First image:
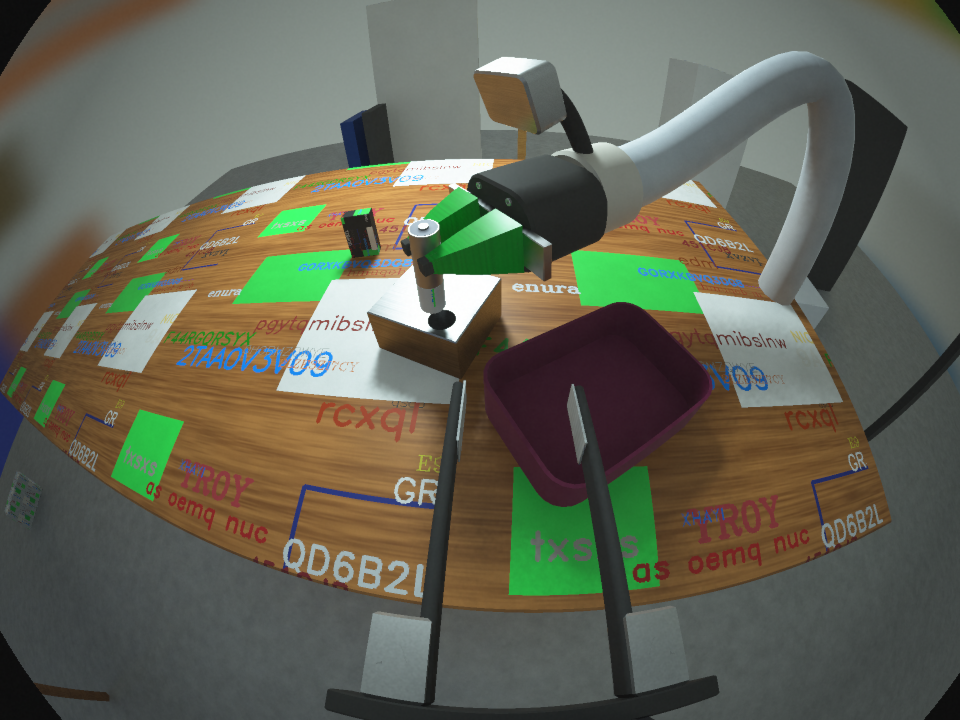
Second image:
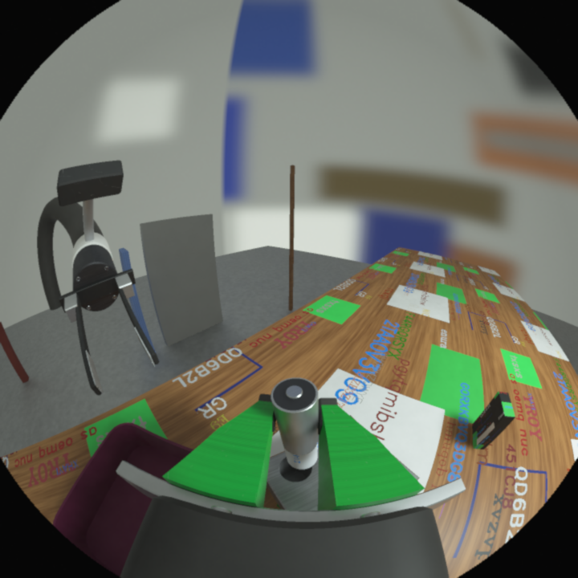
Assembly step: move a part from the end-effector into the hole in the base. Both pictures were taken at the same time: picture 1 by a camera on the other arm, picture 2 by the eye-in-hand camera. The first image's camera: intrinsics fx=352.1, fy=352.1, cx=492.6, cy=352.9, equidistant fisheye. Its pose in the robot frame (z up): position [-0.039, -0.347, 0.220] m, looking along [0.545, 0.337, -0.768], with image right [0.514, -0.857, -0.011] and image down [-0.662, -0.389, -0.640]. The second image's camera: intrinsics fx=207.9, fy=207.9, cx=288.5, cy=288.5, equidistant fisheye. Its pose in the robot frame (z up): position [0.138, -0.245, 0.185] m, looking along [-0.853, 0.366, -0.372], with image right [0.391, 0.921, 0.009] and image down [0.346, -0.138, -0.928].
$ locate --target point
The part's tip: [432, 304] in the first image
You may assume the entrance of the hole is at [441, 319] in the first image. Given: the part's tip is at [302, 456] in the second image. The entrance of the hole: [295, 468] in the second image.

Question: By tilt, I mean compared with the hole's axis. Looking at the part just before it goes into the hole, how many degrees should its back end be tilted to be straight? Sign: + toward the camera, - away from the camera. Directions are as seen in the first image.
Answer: -5.5°

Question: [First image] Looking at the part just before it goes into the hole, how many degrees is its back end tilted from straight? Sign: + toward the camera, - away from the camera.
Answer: +5.5°

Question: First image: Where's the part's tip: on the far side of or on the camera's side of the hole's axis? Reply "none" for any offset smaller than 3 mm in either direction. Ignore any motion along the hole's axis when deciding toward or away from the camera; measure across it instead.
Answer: none

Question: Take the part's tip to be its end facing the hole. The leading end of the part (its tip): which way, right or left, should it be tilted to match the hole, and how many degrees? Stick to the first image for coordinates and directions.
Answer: Right, 1.7°
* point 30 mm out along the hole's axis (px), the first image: [436, 287]
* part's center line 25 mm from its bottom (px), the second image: [300, 439]
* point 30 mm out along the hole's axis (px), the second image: [297, 451]
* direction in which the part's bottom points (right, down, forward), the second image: [0.09, 0.93, 0.36]
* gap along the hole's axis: 14.0 mm
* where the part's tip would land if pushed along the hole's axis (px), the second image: [301, 463]
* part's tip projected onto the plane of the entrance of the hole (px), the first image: [435, 318]

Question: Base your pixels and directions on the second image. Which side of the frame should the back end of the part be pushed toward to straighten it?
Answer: Right

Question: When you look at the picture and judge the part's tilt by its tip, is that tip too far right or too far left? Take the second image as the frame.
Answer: The tip is too far right.
